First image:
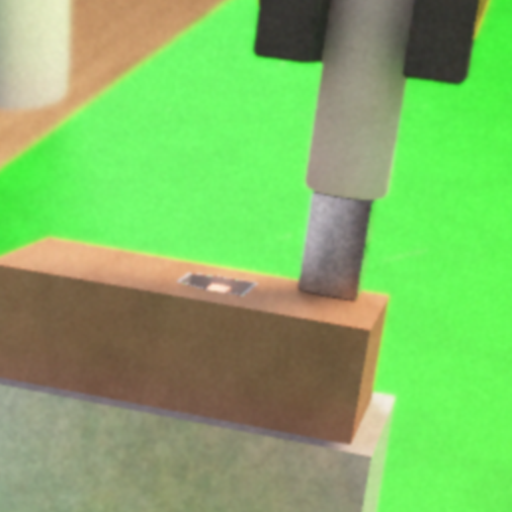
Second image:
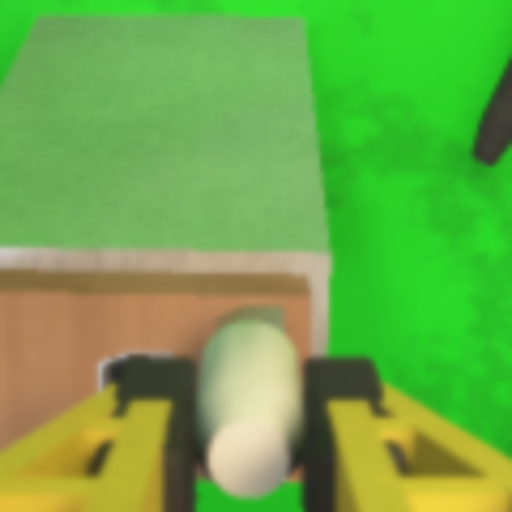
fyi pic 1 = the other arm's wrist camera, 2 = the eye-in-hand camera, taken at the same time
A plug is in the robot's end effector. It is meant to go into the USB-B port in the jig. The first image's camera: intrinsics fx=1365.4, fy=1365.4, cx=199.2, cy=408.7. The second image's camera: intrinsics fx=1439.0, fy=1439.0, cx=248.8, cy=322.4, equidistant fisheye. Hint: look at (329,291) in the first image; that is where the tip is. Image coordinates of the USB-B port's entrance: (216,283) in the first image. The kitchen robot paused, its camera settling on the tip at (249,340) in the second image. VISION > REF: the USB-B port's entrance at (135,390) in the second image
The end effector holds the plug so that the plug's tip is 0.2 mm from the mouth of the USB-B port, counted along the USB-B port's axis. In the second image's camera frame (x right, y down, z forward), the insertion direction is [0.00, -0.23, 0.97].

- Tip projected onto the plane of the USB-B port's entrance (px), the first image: (329,292)
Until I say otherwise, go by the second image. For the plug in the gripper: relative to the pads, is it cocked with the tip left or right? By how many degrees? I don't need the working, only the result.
Right, 0.1 degrees
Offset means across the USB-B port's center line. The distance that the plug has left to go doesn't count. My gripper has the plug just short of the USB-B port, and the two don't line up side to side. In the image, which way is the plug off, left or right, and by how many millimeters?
Right, 13 mm
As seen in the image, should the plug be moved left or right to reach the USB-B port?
Left
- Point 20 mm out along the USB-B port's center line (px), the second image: (120,445)
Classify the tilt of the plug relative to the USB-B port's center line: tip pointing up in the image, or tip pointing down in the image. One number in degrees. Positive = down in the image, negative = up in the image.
0.1
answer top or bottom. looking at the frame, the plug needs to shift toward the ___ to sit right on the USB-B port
bottom
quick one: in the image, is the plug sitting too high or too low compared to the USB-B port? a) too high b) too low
a
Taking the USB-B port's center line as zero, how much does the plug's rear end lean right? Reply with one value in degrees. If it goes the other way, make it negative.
-0.1
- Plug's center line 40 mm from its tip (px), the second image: (249,452)
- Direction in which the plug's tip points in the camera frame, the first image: [-0.13, 0.95, 0.28]
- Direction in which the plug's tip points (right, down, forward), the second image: [0.00, -0.23, 0.97]
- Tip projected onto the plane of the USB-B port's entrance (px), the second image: (249,340)
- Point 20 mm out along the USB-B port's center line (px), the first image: (239,112)
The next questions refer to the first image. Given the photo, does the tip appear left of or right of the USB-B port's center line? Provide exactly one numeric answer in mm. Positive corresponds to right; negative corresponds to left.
14
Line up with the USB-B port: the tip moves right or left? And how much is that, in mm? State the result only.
Left, 14 mm
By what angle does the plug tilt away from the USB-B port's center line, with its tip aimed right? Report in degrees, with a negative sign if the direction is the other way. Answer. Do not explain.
0.1
